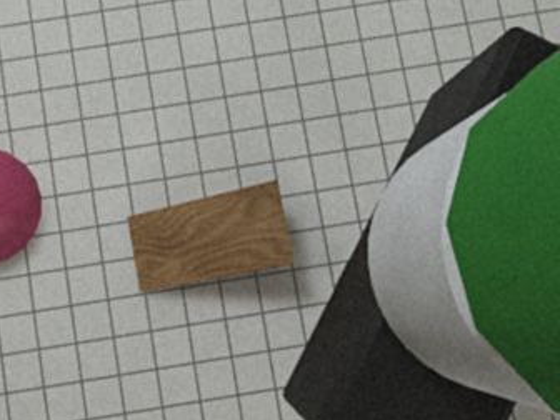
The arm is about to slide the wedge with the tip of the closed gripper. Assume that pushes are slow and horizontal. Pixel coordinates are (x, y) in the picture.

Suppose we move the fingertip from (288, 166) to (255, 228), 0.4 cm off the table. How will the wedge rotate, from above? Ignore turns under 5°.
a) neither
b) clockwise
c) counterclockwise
b

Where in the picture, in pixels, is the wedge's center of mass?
(225, 236)

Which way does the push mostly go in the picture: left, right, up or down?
down
